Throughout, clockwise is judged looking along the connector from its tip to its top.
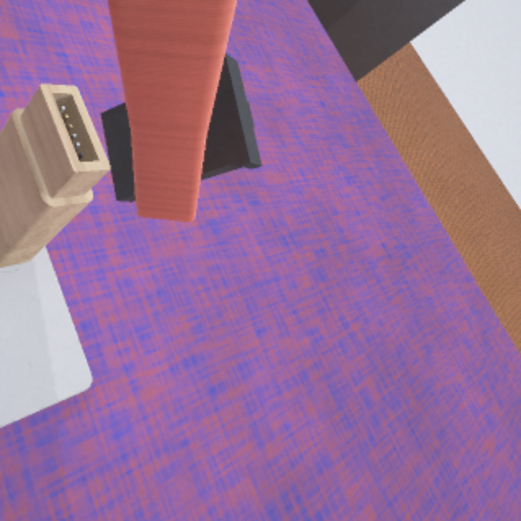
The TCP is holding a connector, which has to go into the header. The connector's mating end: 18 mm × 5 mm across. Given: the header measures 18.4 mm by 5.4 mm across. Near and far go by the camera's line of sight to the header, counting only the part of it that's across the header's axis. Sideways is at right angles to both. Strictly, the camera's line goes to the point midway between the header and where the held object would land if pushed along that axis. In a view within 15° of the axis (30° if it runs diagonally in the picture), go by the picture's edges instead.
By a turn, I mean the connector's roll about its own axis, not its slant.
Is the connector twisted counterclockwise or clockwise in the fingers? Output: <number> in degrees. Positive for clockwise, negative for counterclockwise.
32

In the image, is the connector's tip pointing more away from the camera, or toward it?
away

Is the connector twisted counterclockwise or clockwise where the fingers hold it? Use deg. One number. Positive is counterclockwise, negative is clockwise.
-32
